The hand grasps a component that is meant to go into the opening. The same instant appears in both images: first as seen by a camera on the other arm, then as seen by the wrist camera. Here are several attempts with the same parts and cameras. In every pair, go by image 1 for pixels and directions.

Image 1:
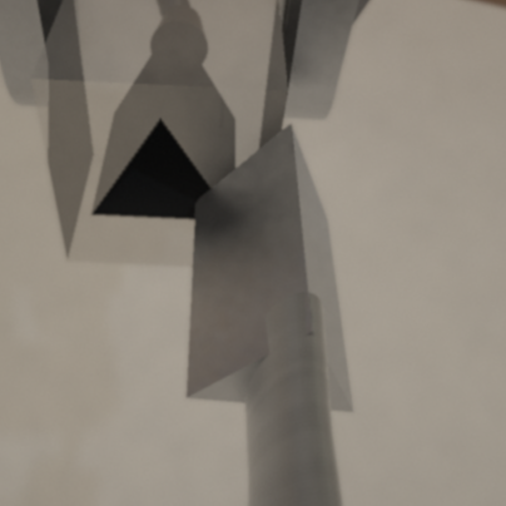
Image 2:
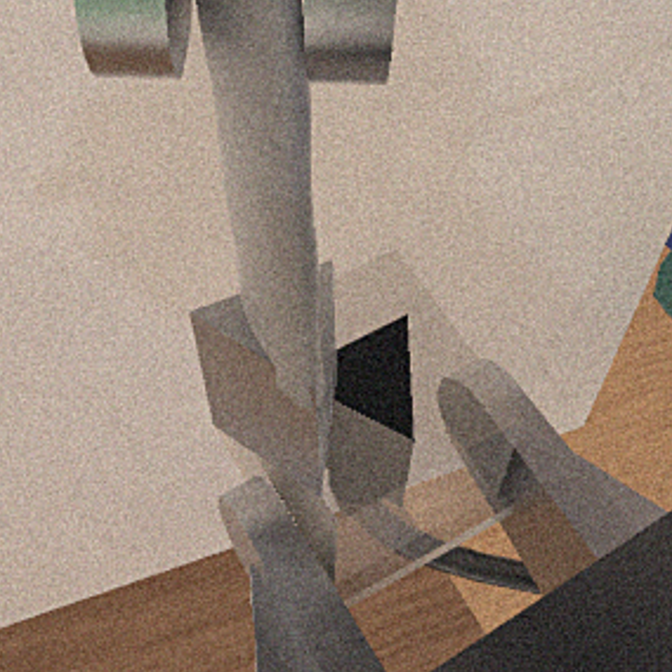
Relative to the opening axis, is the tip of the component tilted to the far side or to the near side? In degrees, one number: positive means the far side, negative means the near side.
-3.7

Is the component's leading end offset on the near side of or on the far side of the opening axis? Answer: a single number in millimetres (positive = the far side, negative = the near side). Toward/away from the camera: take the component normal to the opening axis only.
-1.8

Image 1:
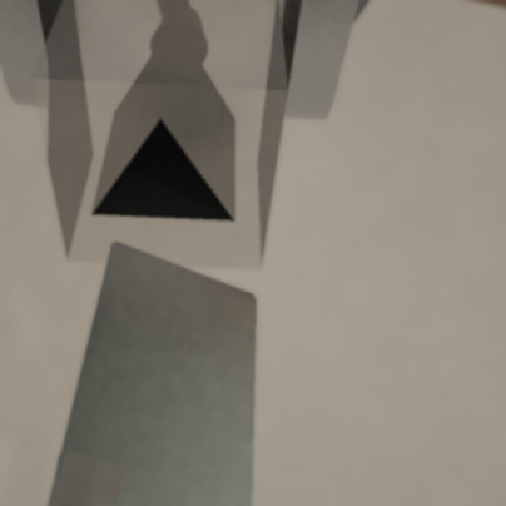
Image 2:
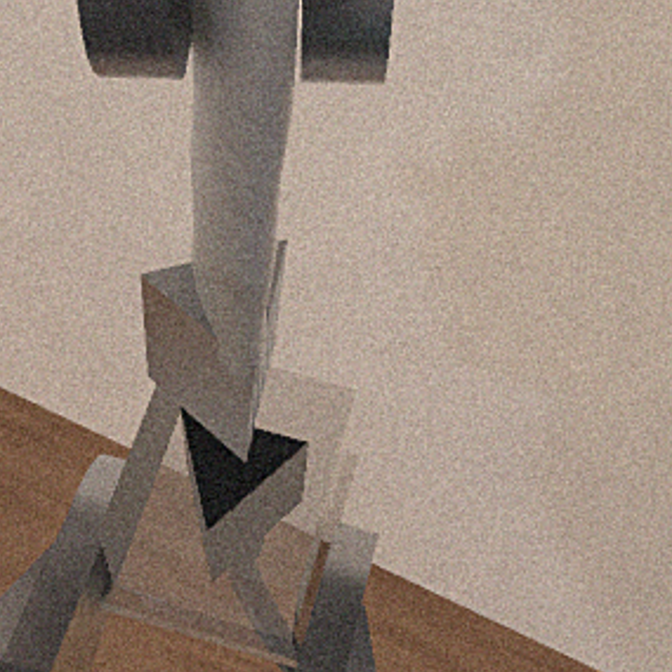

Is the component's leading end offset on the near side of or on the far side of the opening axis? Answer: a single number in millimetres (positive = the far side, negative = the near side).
1.5

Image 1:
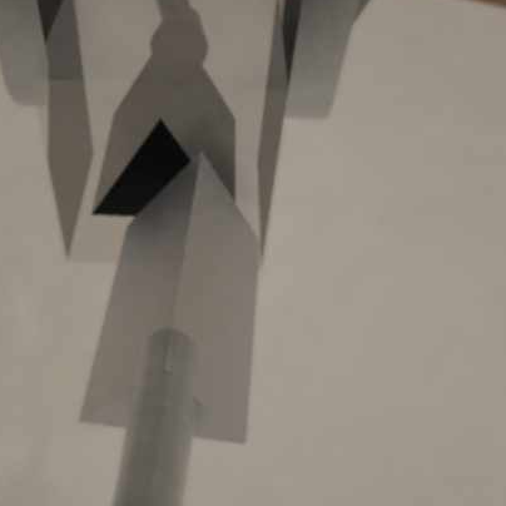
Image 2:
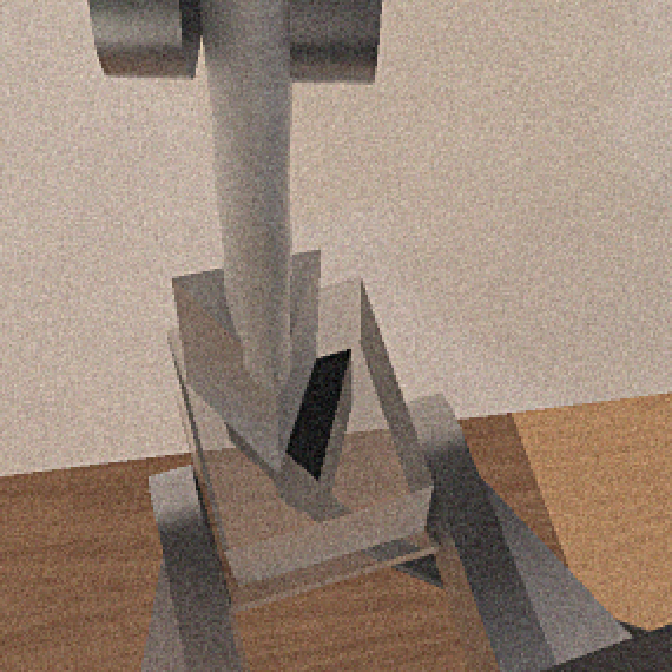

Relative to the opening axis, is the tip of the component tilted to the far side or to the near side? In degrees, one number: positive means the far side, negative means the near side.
-5.1

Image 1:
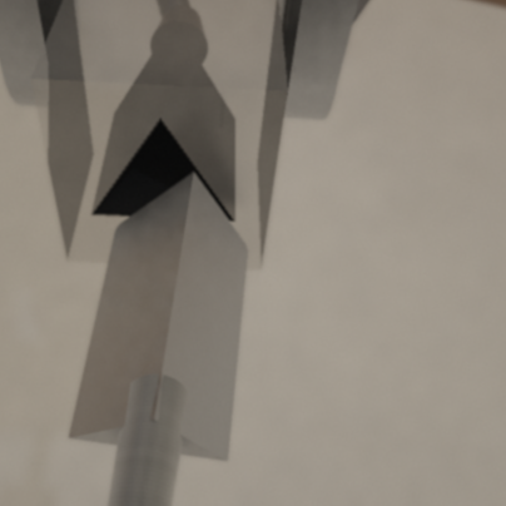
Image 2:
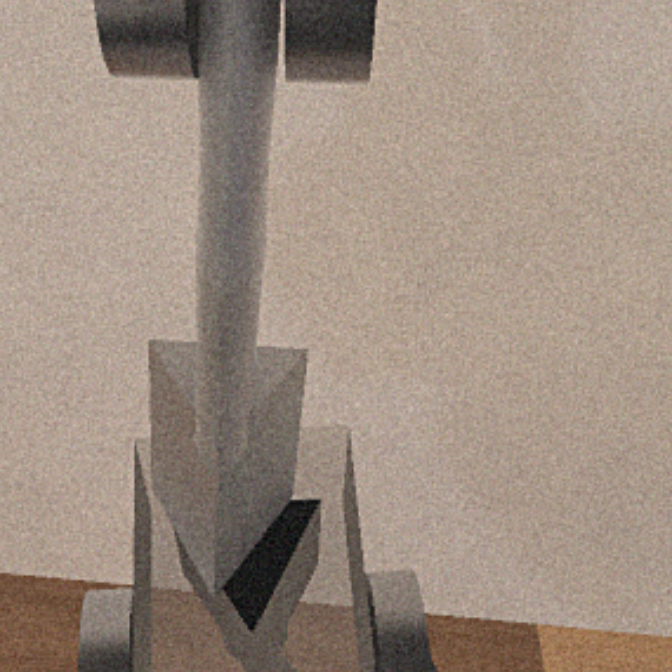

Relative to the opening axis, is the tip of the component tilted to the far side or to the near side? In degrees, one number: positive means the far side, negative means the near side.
-13.7

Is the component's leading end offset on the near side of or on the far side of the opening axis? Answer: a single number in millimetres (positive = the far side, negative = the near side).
0.2

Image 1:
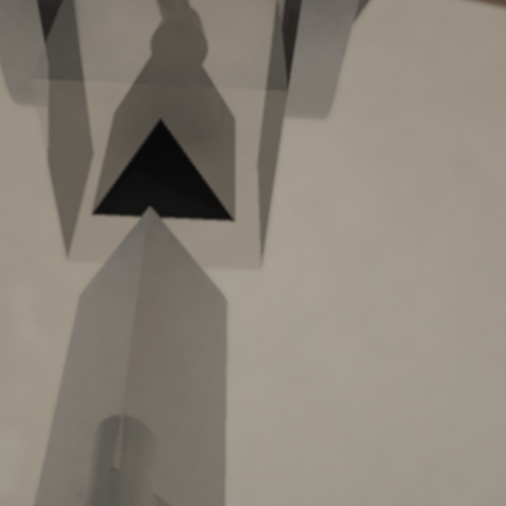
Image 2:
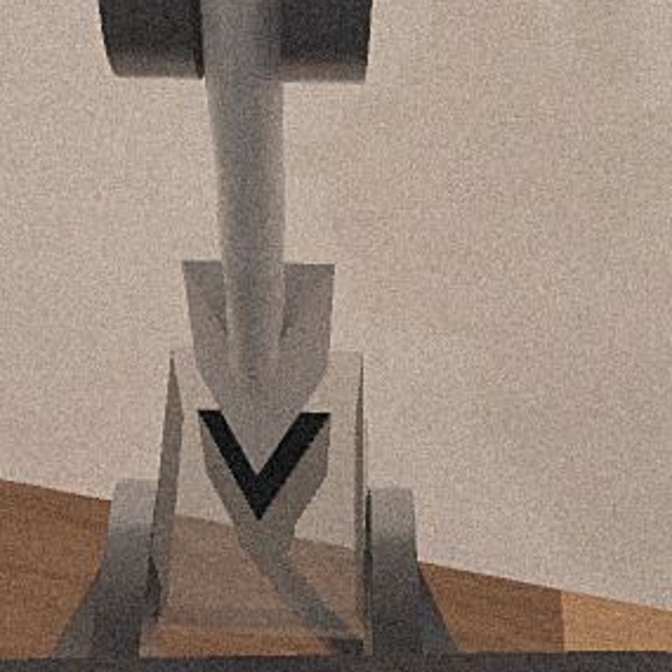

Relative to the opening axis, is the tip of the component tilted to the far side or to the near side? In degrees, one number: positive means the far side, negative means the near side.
0.0

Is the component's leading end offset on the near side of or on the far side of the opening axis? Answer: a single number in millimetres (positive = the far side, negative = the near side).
0.0
